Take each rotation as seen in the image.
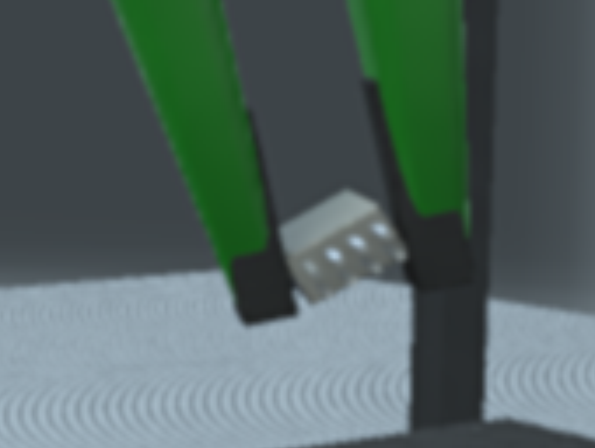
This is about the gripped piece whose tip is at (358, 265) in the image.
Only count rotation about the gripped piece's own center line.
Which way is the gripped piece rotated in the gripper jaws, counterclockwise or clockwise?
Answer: Counterclockwise

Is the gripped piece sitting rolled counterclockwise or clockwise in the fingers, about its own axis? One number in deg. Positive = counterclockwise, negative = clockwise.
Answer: +18
